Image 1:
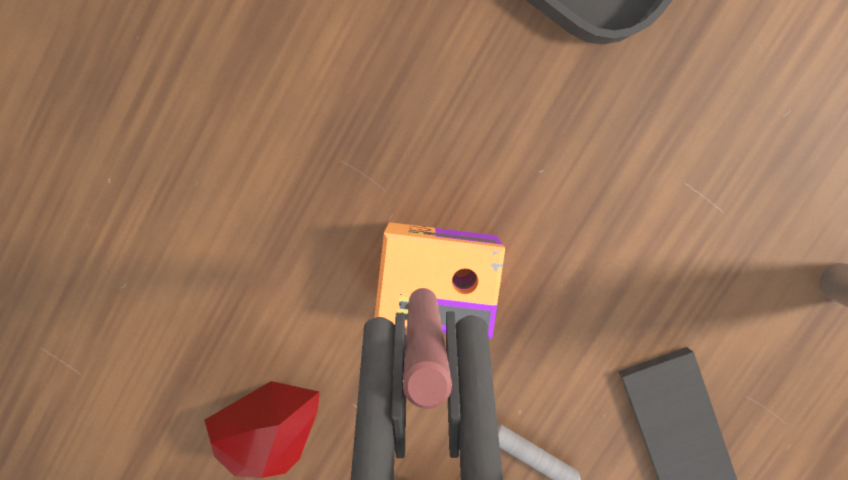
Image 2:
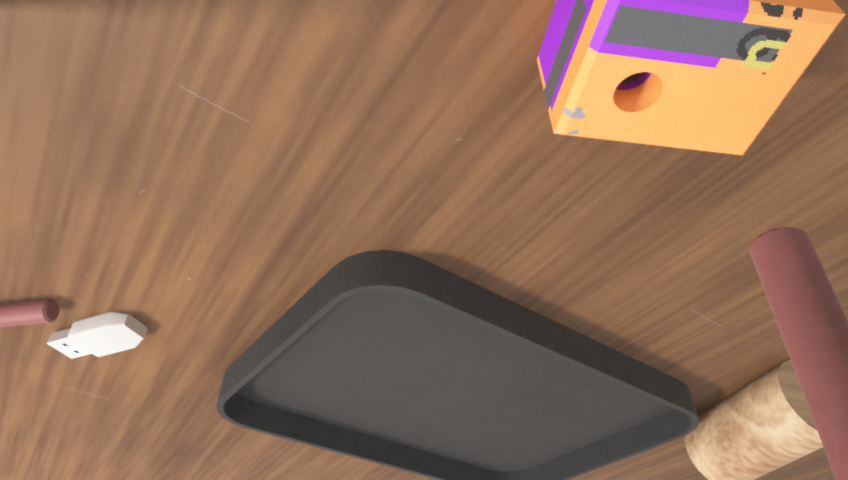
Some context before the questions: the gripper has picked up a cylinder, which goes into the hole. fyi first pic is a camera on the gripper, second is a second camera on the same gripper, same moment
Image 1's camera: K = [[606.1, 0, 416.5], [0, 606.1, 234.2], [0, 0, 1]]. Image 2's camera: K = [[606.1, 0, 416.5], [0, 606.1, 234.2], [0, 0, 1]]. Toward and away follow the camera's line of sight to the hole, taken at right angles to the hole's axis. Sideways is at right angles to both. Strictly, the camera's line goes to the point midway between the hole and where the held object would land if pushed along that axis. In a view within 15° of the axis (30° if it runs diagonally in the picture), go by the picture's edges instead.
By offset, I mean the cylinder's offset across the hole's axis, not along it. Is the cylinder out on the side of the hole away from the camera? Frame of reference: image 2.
Yes
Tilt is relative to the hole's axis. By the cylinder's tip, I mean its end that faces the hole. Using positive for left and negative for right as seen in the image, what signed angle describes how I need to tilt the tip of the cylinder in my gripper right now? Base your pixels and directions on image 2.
3°
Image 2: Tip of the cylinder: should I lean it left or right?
Left.
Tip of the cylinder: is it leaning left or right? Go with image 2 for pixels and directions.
Right.
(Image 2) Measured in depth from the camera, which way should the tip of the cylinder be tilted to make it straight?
Away from the camera
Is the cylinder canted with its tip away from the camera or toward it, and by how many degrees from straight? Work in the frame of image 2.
Tip toward the camera, 2°
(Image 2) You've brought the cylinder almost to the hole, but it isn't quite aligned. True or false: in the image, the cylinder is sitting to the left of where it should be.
False
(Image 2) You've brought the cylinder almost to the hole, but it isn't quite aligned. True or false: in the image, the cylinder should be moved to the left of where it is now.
True
